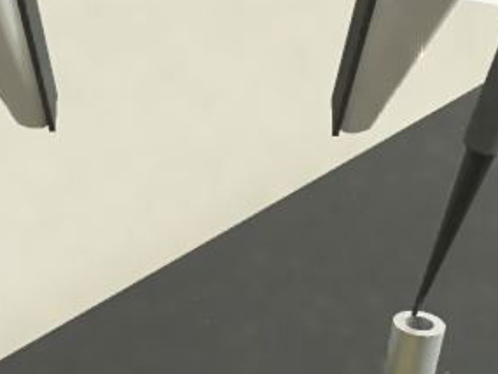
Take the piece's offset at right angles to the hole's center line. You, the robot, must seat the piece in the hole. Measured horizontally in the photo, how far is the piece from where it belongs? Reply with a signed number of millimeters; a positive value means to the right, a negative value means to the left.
-2.0 mm
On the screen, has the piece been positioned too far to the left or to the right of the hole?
It has been positioned too far to the left.
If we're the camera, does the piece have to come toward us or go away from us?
toward us
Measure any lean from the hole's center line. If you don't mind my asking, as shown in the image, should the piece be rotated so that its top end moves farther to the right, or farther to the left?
Its top end should move 9° farther to the left.
